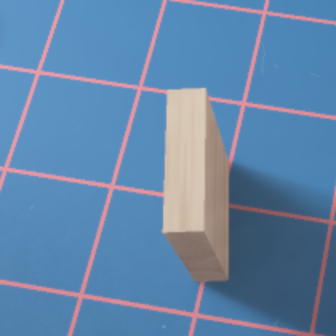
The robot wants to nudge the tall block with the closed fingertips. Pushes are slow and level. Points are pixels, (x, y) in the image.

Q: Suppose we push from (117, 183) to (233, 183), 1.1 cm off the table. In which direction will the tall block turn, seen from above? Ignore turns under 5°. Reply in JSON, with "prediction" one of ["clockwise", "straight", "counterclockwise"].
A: {"prediction": "clockwise"}
